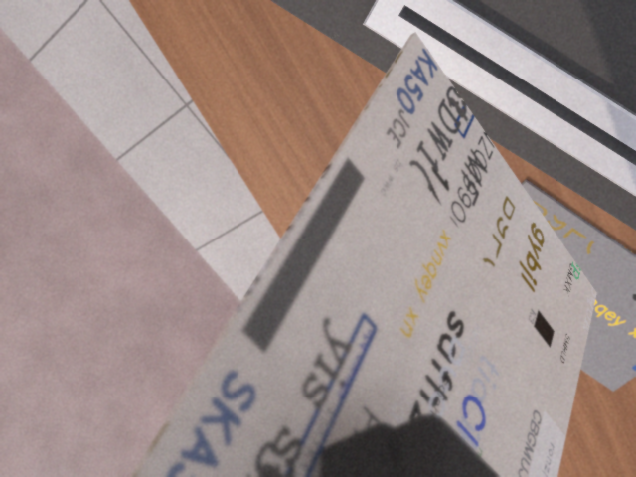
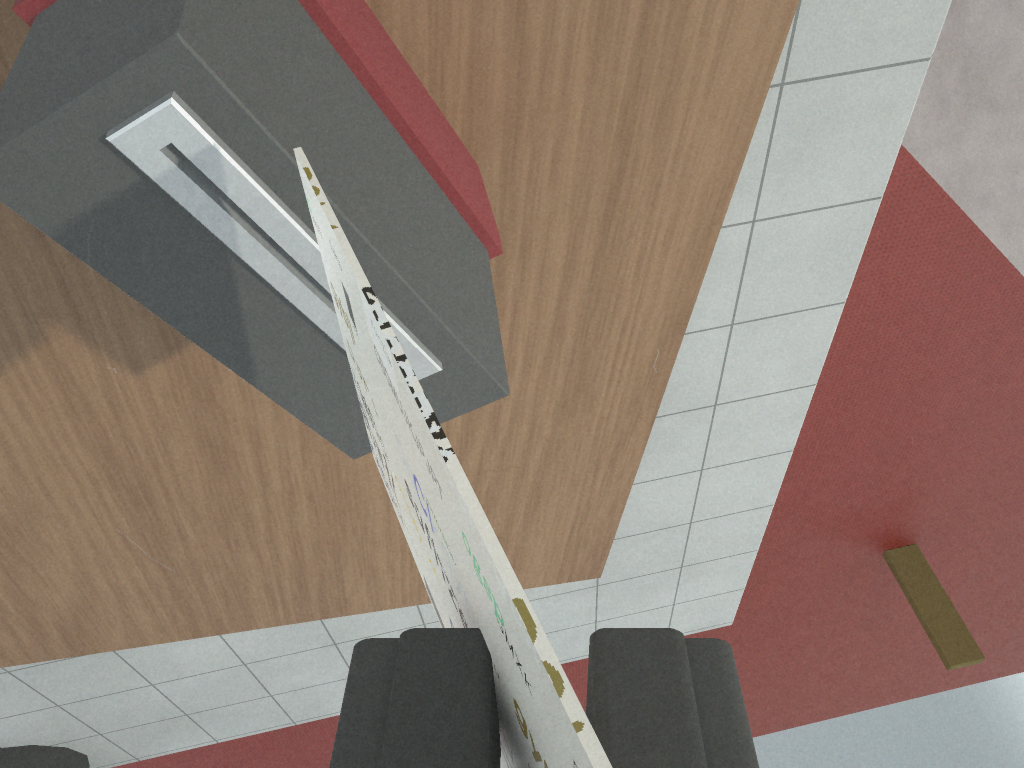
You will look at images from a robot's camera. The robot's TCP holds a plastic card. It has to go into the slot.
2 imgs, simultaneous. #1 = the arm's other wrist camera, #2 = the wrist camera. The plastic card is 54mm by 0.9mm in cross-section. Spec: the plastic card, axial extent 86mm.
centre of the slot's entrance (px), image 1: (542, 99)
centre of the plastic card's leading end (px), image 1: (512, 174)
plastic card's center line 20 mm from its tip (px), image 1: (478, 266)
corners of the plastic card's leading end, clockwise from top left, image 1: (416, 41), (421, 39), (593, 286), (588, 287)
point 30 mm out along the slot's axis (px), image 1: (539, 173)
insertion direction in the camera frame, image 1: [0.28, -0.48, 0.83]
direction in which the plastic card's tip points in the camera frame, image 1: [0.40, -0.68, 0.62]
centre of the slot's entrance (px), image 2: (303, 276)
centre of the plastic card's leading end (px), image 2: (343, 327)
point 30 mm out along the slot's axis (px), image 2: (295, 436)
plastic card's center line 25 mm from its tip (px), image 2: (395, 450)
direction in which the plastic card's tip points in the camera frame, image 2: [-0.39, -0.62, 0.68]
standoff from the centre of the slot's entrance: 15.2 mm
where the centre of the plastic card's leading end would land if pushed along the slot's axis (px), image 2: (343, 252)
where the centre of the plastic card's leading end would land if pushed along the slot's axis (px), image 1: (516, 138)

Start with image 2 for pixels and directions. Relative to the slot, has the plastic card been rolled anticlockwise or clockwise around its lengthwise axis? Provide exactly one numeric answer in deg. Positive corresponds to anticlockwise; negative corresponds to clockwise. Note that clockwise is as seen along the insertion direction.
-26

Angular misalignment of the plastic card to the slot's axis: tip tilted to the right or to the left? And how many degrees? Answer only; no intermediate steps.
14 degrees left

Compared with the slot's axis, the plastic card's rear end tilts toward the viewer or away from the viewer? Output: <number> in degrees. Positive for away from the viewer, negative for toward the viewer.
-12

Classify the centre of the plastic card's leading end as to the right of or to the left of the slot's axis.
right

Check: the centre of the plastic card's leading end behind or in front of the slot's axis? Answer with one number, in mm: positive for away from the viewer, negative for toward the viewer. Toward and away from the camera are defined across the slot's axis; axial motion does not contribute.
-5.3

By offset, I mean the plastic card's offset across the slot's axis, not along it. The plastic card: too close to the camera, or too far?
Too close
